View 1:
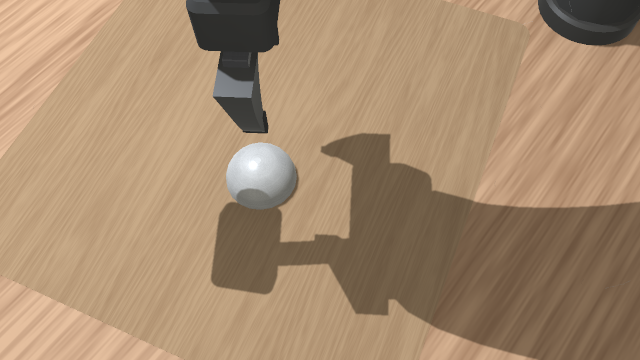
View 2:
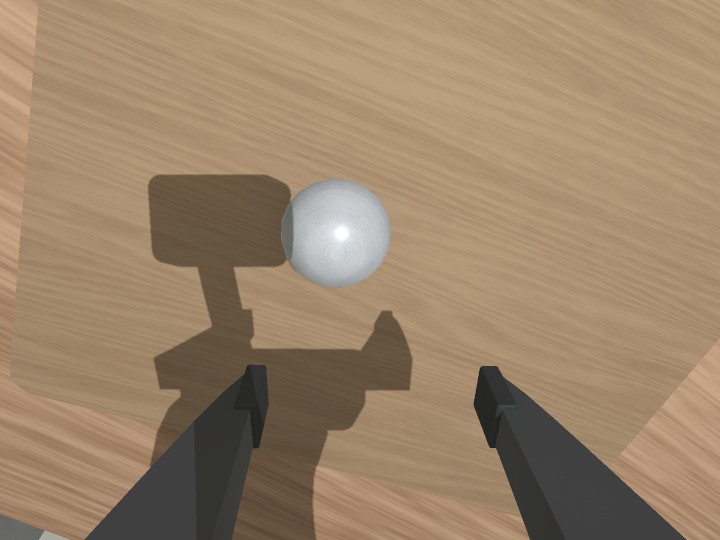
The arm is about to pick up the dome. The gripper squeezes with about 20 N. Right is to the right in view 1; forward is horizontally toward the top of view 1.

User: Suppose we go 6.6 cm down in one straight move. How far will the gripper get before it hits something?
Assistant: All the way
